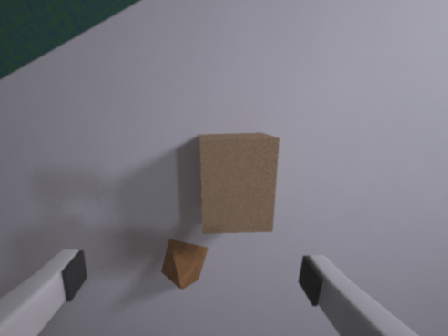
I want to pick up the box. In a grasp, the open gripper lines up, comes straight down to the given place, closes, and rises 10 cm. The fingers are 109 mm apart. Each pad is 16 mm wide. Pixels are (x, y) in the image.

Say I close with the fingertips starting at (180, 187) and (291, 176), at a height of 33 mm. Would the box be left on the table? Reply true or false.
false
